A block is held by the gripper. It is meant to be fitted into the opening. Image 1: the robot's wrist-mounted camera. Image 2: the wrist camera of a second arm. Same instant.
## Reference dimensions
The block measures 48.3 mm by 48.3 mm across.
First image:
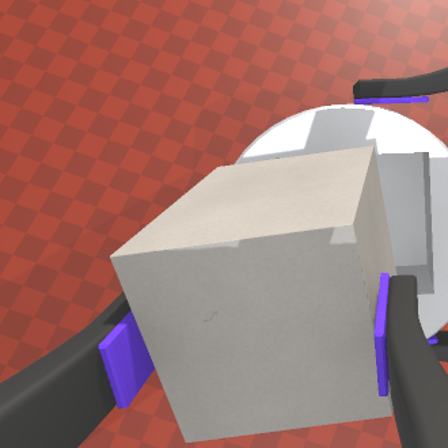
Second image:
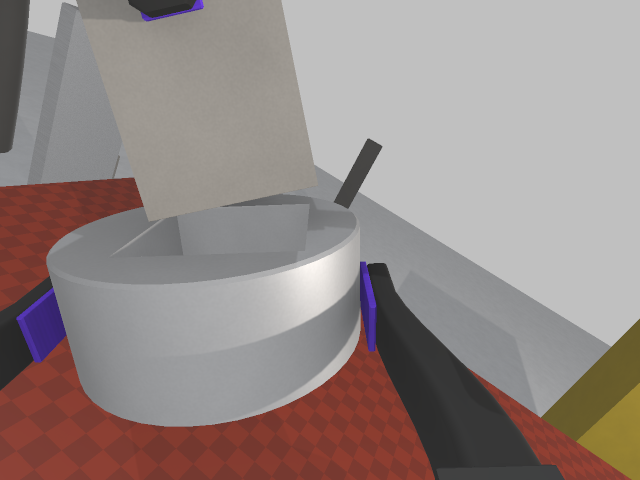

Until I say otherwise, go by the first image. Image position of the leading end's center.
(312, 228)
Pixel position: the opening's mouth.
(358, 228)
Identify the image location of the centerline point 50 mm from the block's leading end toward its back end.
(277, 309)
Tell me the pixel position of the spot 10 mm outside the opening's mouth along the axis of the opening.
(356, 236)
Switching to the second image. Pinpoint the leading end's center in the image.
(242, 191)
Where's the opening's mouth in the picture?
(227, 225)
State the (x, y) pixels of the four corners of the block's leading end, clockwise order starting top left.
(148, 221), (188, 196), (307, 170), (318, 185)
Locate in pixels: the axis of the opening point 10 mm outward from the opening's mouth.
(224, 194)
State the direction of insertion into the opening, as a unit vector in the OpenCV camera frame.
[0.04, 0.95, 0.32]
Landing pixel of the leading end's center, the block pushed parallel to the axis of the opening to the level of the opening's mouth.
(244, 213)
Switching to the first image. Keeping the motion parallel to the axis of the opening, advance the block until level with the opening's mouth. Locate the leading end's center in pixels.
(316, 223)
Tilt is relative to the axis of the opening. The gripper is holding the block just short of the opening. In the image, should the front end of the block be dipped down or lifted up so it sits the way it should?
down
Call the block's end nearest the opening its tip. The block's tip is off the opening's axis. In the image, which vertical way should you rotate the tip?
Down
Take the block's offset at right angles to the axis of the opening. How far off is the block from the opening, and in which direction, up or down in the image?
2.3 mm up
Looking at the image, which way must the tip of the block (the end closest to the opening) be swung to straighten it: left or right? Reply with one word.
left
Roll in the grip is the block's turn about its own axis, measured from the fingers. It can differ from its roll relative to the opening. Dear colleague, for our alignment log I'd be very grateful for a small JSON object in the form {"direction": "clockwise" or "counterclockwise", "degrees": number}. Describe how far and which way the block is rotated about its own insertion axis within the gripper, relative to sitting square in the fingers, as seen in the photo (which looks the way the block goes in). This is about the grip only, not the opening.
{"direction": "counterclockwise", "degrees": 6}
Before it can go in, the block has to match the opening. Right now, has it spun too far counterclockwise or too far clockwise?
counterclockwise
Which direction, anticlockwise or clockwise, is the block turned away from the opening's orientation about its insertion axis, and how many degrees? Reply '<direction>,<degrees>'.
anticlockwise,6
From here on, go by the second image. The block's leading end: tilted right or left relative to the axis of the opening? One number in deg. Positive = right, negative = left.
8
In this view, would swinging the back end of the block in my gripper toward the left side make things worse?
Yes
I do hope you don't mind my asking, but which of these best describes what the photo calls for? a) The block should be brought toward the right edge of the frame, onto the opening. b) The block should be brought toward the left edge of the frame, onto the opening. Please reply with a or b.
b
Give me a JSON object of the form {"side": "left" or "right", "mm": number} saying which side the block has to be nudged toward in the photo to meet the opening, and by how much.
{"side": "left", "mm": 5.8}
